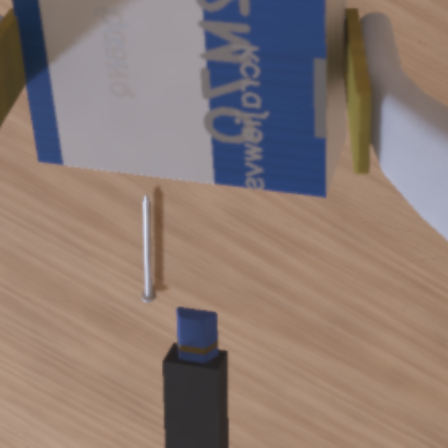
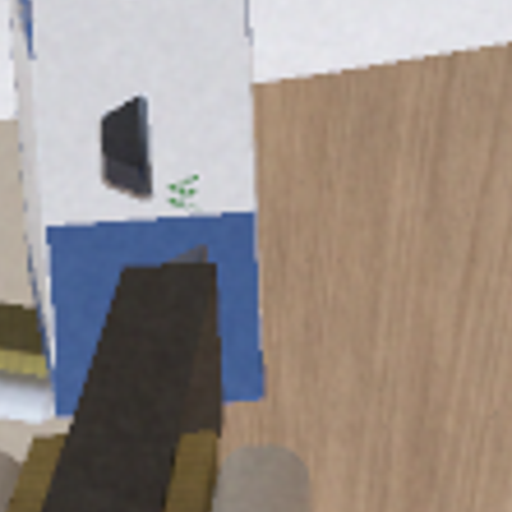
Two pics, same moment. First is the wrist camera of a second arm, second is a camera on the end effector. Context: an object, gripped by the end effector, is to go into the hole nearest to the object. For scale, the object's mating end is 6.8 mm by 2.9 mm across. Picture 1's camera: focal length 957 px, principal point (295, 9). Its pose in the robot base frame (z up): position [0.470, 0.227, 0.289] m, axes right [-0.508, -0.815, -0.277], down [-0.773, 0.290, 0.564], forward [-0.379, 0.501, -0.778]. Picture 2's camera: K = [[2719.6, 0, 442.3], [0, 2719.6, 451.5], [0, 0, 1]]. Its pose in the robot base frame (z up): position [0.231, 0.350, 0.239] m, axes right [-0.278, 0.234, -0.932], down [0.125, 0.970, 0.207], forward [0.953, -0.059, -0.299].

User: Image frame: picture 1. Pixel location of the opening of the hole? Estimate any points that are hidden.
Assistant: (182, 154)
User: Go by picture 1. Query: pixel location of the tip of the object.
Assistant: (194, 313)
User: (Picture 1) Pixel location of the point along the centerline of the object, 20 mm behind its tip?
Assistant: (196, 423)
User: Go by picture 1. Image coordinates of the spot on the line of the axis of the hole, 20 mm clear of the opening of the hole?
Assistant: (192, 265)
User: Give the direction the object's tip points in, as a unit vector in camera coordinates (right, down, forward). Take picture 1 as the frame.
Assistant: [0.01, -0.97, -0.26]
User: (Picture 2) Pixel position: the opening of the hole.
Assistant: (126, 148)
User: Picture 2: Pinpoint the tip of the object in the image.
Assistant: (185, 299)
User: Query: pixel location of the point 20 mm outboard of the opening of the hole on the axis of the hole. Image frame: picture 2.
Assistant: (157, 238)
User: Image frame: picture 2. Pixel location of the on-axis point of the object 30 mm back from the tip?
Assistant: (134, 498)
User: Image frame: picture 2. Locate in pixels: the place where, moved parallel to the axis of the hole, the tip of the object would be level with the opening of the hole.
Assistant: (135, 154)
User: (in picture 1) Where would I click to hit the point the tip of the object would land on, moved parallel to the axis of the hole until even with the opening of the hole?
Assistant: (180, 151)
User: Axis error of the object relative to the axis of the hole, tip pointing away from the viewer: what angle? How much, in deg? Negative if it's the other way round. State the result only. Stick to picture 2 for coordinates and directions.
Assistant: 4
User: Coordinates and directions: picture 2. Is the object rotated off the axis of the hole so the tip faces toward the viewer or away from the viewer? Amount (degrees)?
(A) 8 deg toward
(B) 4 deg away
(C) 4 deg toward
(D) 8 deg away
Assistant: B
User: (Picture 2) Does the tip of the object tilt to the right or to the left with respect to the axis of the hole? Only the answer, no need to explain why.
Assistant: Right
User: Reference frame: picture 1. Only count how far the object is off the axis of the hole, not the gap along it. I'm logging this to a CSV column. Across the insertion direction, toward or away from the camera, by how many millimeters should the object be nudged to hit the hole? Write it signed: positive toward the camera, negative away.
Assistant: 0.7
